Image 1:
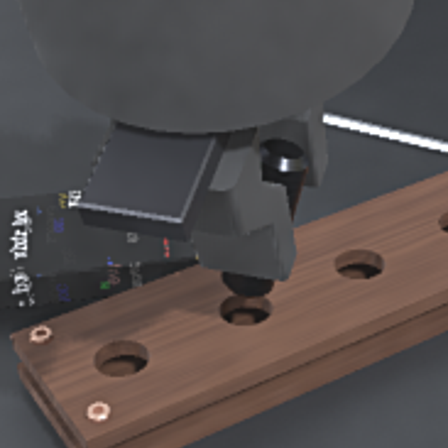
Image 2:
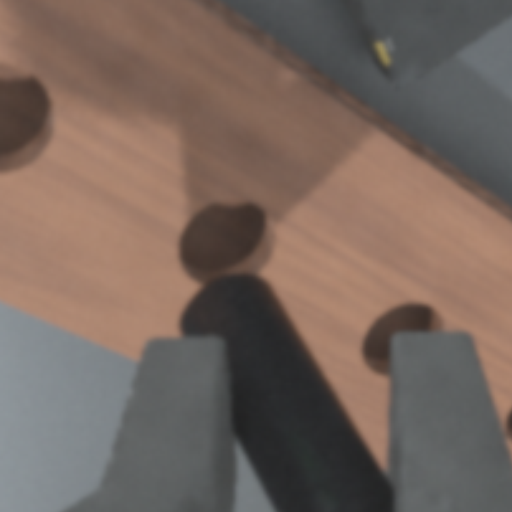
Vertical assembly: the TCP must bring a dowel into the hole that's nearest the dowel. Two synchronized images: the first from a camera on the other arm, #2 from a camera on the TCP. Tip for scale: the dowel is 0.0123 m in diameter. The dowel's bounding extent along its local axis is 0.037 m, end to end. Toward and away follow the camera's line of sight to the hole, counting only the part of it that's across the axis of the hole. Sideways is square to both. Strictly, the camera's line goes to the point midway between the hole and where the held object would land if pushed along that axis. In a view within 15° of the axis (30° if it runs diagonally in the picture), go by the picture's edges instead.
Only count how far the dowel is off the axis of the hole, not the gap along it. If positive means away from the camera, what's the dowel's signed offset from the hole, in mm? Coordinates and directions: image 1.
-3.8 mm
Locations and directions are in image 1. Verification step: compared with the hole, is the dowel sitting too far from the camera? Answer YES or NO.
NO
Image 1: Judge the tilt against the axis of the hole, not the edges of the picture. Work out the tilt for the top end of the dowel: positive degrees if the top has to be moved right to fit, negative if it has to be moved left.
-16°
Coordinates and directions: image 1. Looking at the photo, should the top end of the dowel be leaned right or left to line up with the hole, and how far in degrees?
Left, 16°
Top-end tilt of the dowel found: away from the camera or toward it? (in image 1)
The top end is tilted 2° away from the camera.
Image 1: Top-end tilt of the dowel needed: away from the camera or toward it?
The top end needs tilting 2° toward the camera.
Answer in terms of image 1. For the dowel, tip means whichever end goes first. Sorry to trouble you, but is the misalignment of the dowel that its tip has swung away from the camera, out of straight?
No
